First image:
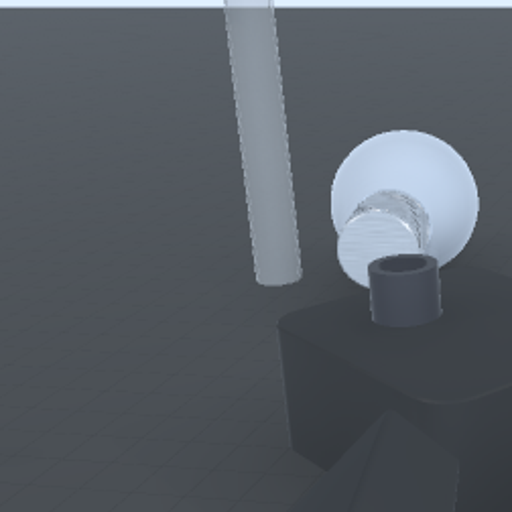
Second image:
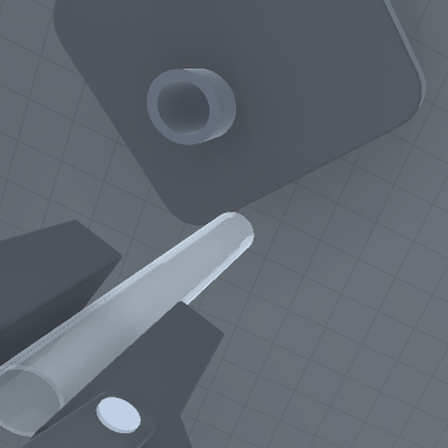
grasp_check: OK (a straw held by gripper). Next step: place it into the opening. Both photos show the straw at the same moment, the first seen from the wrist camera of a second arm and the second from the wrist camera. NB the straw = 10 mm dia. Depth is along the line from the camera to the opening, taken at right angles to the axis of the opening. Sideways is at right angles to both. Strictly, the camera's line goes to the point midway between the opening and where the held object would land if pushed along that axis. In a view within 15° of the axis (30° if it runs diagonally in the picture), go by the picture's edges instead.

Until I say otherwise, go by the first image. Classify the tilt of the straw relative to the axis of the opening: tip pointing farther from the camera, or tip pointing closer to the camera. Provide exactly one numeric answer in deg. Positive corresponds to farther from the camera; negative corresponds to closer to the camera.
0
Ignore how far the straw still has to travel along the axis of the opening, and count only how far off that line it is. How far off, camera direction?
10.5 mm too close to the camera.
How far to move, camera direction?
10.5 mm away from the camera.
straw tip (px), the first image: [279, 278]
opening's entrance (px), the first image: [402, 264]
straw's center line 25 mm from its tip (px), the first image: [267, 170]
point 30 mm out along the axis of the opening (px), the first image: [393, 141]
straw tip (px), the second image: [233, 232]
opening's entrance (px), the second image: [183, 107]
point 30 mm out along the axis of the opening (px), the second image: [126, 118]
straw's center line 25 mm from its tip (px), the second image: [198, 260]
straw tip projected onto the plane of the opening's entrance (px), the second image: [236, 229]
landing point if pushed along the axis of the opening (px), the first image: [280, 289]
